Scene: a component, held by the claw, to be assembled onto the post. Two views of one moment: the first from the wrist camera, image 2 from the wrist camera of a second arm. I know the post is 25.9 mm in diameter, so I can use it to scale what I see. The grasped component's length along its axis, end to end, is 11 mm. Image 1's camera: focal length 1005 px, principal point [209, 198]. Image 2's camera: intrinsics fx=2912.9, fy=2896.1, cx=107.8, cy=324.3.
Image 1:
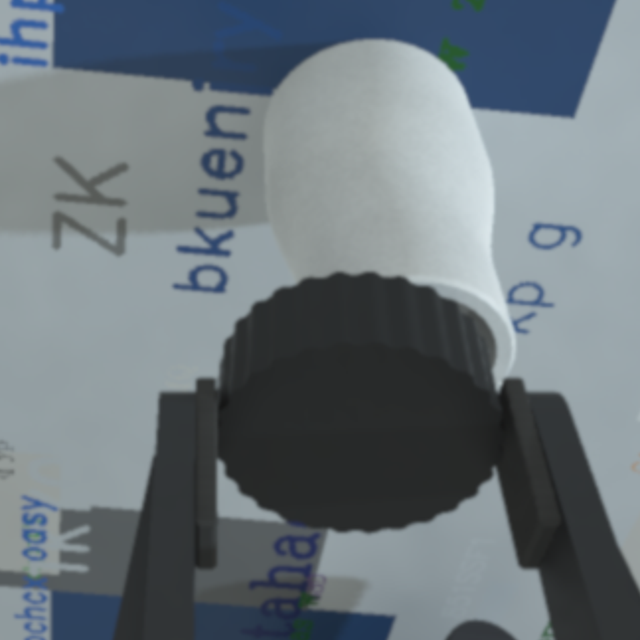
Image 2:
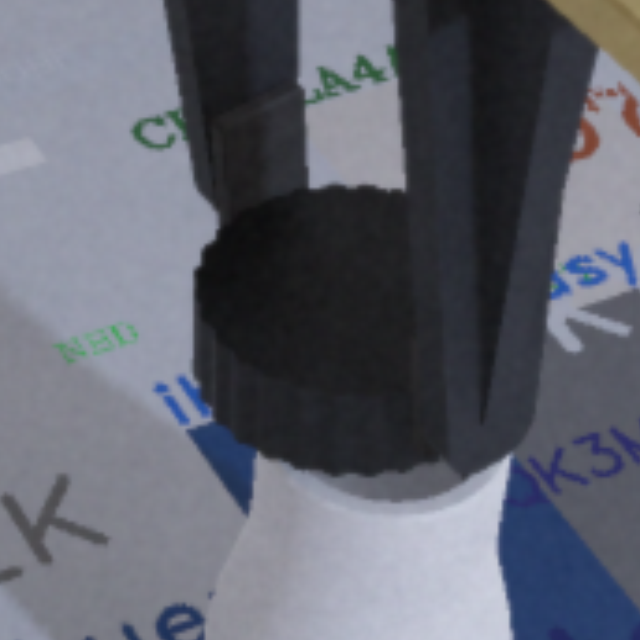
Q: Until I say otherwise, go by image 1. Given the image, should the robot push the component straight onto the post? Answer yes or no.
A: No. Tilt the component's rear end 3° right, pivoting on its leading end. Shift the component 6.9 mm right and 1.5 mm away from the camera. Then push it straight on.
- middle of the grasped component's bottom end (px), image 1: [353, 372]
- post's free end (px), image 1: [408, 359]
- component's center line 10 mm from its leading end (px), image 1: [357, 437]
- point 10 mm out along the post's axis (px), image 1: [420, 421]
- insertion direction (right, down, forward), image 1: [0.03, -0.58, 0.81]
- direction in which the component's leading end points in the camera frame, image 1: [0.07, -0.59, 0.80]
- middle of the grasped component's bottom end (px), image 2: [349, 365]
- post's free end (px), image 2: [386, 425]
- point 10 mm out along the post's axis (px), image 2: [395, 356]
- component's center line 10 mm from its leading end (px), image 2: [353, 294]
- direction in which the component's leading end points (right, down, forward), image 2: [0.01, 0.74, 0.68]
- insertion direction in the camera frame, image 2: [-0.02, 0.72, 0.70]
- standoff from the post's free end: 2.5 mm
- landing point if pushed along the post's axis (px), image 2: [347, 383]
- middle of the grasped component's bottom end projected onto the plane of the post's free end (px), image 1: [351, 357]
